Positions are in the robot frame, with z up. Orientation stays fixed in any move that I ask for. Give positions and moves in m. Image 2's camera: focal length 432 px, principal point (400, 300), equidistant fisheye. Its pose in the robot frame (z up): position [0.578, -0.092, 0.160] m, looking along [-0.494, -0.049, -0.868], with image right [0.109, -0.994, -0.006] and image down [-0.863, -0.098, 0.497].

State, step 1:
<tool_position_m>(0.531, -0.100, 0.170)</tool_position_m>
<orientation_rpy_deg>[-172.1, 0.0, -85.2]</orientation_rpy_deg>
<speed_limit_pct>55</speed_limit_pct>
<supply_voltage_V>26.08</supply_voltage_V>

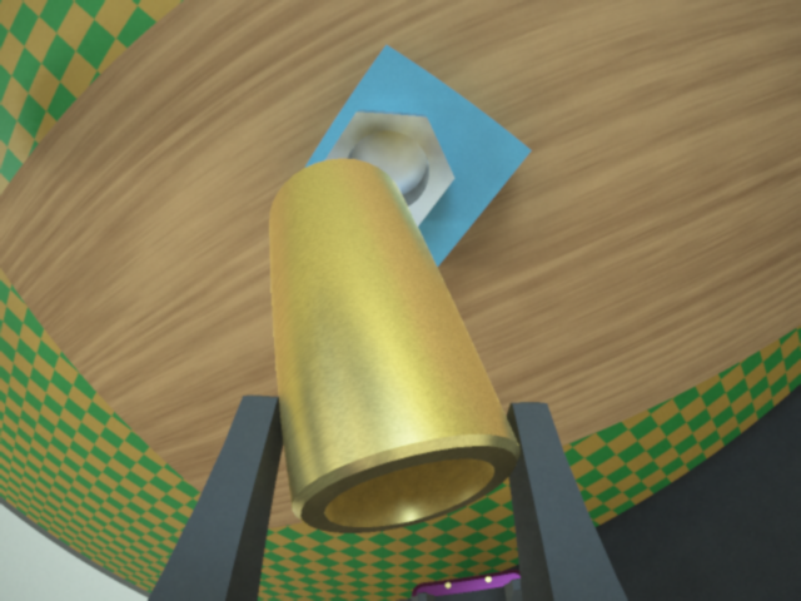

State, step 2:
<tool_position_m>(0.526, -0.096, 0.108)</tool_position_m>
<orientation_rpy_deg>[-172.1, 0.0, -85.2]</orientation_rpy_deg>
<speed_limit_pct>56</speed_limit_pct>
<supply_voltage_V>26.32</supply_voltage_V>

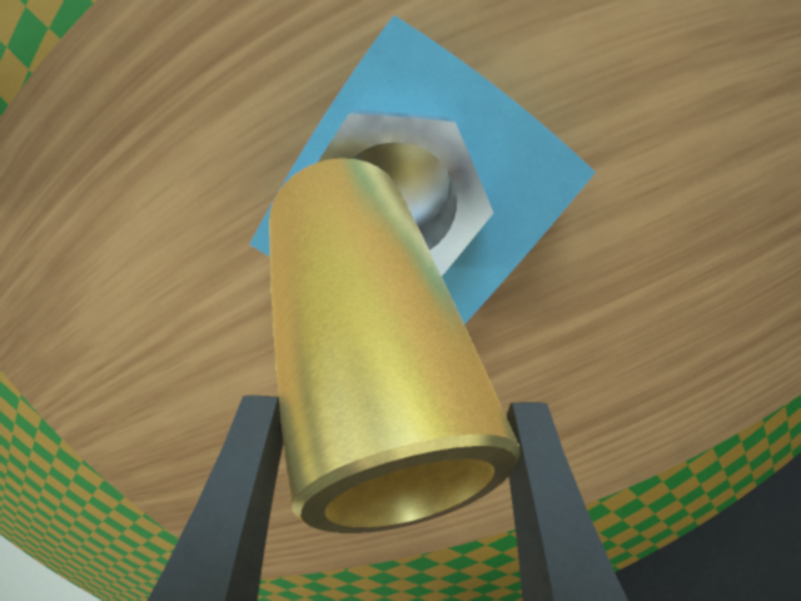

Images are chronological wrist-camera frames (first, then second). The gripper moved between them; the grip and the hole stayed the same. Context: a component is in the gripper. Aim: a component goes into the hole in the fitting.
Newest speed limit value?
56%
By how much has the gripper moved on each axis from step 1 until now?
(-0.005, 0.004, -0.062)
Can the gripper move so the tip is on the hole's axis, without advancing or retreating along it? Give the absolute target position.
(0.528, -0.110, 0.108)
